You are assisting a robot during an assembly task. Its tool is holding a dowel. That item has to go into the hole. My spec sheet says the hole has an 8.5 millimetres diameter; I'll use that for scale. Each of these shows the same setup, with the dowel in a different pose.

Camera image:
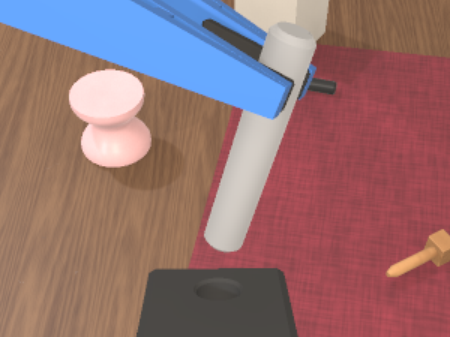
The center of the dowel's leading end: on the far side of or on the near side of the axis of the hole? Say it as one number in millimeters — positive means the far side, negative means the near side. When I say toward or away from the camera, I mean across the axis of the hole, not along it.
-3.3
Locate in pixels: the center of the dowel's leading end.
[221, 242]

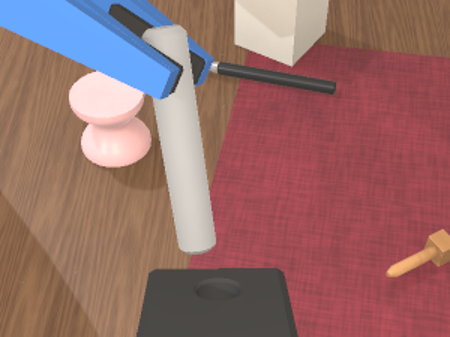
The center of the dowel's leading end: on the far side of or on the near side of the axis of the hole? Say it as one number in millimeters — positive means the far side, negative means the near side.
1.4
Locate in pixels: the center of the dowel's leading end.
[198, 248]

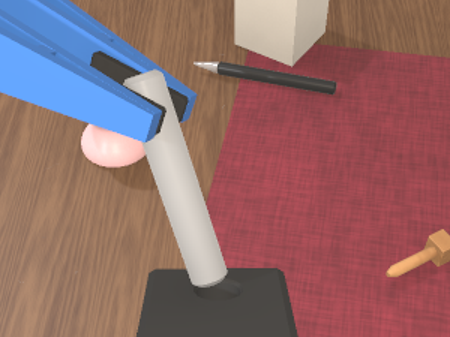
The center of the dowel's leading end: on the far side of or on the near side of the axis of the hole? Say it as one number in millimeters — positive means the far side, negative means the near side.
-1.6
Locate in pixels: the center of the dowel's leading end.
[210, 281]

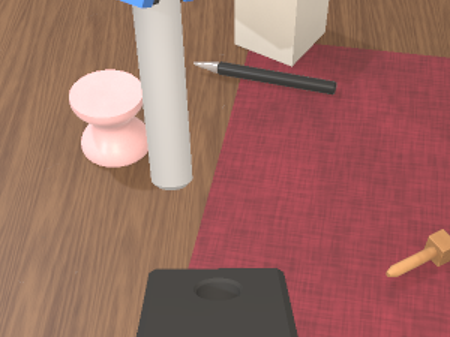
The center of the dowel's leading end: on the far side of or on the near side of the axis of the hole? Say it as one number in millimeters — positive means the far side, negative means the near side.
-1.1
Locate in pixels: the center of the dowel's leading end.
[172, 184]
